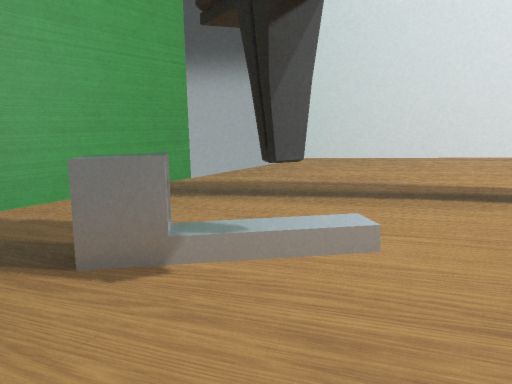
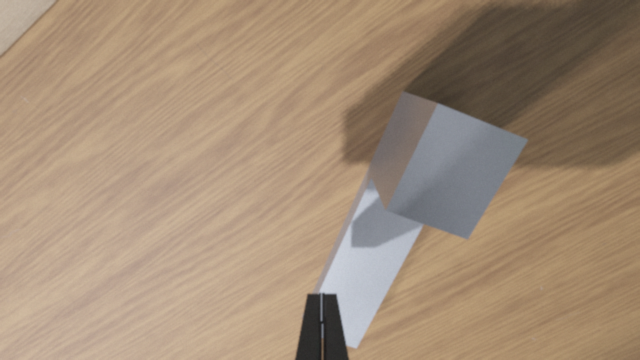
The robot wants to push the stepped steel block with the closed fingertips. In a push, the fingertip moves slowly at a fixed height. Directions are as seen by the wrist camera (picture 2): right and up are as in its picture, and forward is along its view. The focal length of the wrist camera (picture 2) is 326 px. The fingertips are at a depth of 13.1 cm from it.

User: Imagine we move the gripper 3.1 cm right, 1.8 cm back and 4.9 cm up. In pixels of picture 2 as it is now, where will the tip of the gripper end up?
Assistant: (410, 186)

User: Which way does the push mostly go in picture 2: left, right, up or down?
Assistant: up

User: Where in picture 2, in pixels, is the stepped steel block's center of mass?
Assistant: (400, 205)

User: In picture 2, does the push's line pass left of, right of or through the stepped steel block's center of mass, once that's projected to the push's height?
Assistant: Left of it

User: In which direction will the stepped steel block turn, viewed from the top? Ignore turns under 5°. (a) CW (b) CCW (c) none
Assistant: a

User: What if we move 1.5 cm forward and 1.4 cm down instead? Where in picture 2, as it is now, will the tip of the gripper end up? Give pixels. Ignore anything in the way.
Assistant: (321, 324)
